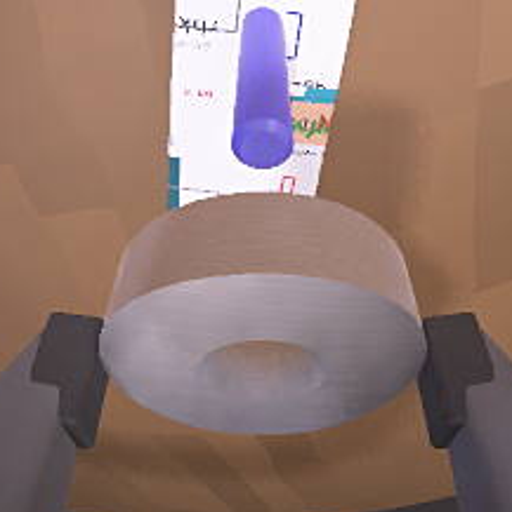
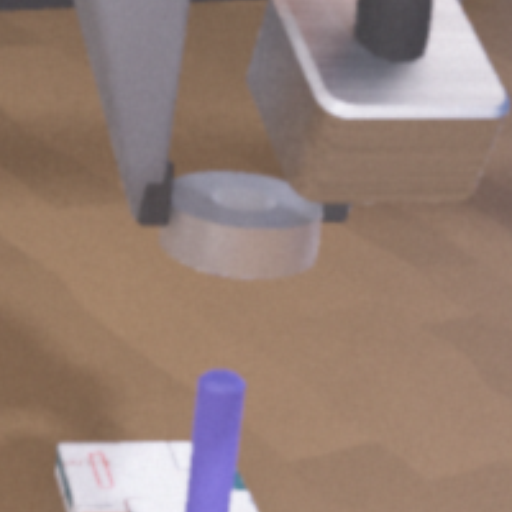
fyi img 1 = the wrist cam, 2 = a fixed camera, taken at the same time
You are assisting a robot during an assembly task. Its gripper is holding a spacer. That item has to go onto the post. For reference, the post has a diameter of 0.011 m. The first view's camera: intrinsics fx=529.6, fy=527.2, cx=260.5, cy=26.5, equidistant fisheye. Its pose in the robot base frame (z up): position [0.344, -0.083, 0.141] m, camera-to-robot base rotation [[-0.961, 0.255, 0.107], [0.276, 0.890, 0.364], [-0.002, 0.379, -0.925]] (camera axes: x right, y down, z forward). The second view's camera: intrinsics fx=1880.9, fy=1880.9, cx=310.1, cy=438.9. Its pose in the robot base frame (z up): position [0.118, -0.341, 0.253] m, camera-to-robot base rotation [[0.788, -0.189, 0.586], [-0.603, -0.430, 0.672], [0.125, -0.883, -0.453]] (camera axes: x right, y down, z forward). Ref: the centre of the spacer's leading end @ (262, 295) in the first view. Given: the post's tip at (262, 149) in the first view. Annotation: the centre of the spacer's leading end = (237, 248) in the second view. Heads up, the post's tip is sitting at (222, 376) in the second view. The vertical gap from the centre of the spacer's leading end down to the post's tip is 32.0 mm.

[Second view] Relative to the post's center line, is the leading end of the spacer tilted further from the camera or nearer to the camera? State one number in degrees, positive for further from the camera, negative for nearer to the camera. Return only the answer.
0
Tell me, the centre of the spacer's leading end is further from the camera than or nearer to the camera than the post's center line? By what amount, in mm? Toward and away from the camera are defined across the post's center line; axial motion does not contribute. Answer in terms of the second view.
0.3 mm nearer
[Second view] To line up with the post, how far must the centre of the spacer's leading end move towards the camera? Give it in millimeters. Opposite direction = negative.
-0.3
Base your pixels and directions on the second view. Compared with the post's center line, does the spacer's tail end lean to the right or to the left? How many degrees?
0°
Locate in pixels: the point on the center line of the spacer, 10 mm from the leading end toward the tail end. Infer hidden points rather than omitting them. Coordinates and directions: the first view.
(262, 363)
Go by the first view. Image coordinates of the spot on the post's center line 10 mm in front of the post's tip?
(262, 186)
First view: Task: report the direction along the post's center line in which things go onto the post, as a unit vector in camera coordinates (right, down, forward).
[0.00, -0.38, 0.93]
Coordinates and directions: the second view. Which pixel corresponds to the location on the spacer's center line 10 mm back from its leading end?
(242, 206)
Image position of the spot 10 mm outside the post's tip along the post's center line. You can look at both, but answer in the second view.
(227, 337)
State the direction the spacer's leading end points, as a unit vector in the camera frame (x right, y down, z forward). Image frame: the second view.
[-0.13, 0.88, 0.45]
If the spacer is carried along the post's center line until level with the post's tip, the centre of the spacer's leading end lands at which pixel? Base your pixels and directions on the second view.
(222, 377)
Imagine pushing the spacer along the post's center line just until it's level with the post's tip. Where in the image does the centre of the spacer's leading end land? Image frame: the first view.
(262, 148)
